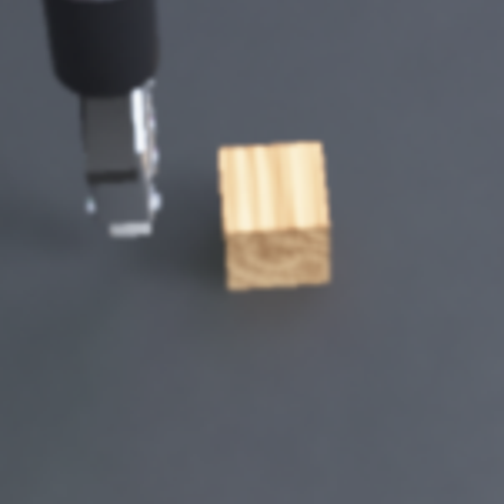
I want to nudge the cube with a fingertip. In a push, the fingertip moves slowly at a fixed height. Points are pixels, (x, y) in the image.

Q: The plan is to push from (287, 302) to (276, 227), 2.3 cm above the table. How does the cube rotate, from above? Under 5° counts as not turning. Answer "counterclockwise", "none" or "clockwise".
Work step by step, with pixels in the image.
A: In the image, it goes mostly up.
The center of mass is at (274, 216). Projected to the push's height, it's at (273, 197).
The push's line passes through the center of mass.
Pushing up, through the center of mass, slides it with almost no turn.
Answer: none
